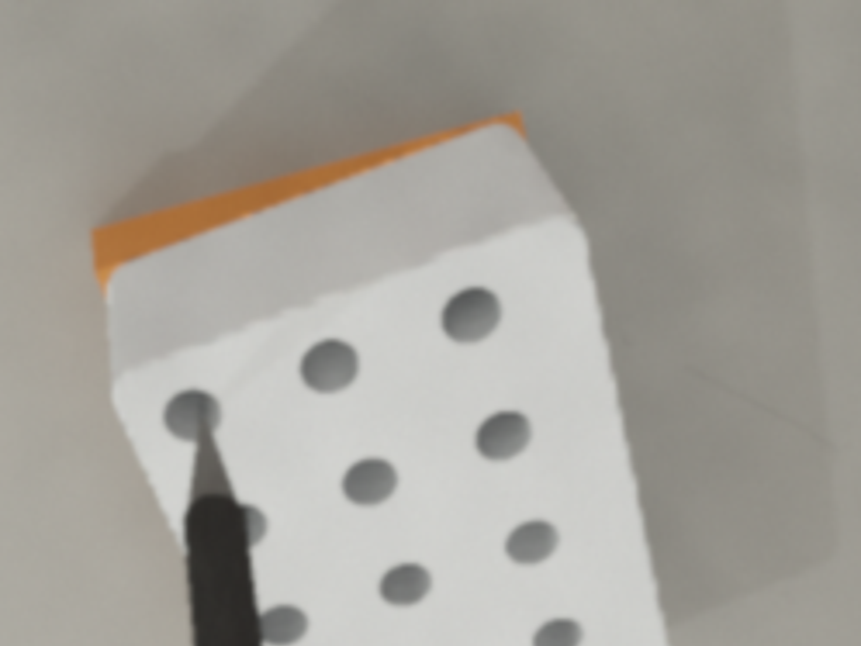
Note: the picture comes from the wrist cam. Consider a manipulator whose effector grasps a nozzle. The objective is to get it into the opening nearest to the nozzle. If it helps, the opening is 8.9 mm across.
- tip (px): x=203, y=423
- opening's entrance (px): x=192, y=415
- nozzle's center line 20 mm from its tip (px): x=213, y=508
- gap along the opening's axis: 2 mm
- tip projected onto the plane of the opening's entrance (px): x=202, y=416
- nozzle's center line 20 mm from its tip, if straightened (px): x=214, y=497

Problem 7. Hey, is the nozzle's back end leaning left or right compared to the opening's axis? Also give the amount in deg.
1.1° left

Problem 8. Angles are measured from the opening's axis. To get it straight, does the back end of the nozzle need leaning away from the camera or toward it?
Toward the camera
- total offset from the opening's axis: 1 mm
